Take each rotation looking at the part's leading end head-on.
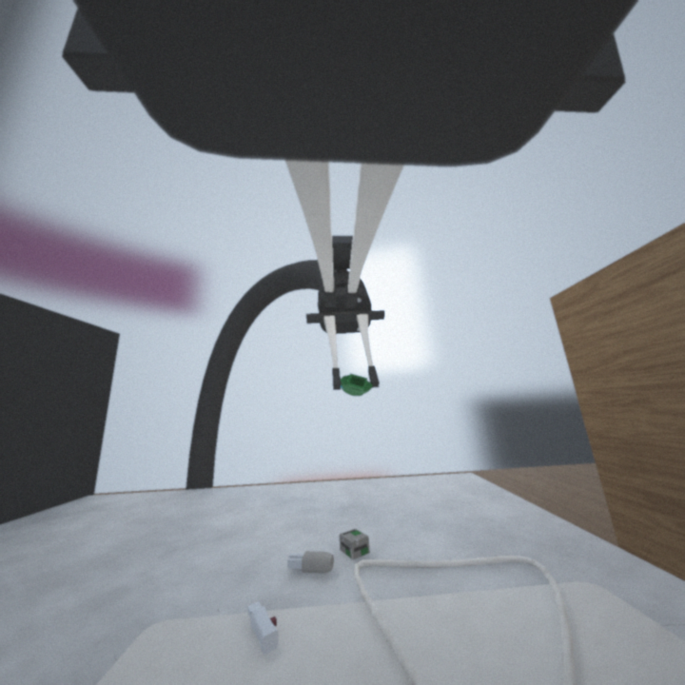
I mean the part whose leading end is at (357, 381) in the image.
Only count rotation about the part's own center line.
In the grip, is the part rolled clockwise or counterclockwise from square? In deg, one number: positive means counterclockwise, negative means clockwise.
-19
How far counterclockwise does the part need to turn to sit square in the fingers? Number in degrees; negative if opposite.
19
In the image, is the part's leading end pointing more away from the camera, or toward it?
Toward
